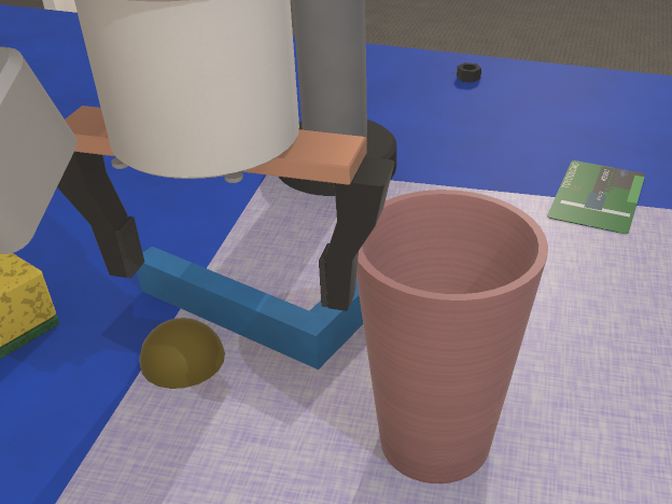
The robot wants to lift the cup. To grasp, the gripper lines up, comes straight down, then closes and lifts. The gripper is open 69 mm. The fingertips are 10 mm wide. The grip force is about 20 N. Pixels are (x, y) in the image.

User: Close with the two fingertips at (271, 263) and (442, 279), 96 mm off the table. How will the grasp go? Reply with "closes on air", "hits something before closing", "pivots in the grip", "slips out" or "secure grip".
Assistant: secure grip
